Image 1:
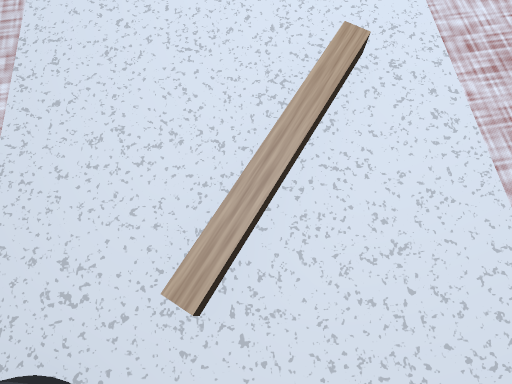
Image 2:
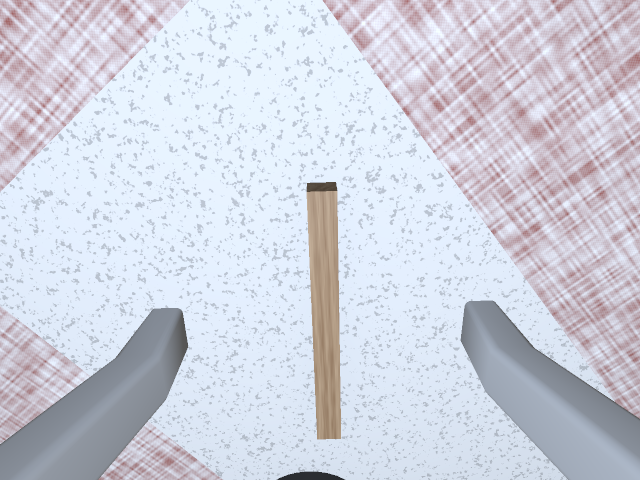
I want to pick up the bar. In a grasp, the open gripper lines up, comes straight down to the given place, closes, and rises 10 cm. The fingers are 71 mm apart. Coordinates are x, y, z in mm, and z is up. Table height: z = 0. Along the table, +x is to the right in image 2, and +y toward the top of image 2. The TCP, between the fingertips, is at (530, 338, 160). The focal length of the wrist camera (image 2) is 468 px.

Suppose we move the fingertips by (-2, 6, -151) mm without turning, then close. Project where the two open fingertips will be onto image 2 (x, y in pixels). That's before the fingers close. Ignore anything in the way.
(252, 161) and (381, 158)

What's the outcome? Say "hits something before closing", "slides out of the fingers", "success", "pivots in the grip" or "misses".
misses

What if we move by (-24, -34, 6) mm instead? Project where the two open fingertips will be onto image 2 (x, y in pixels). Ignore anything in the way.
(105, 445) and (364, 439)

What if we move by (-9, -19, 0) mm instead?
(161, 388) and (421, 382)

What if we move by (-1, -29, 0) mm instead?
(192, 414) and (445, 409)

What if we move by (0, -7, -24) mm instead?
(207, 303) and (437, 297)

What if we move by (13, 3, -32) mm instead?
(252, 264) and (476, 259)

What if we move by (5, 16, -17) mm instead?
(213, 245) and (471, 239)

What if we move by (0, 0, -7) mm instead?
(191, 315) and (455, 308)
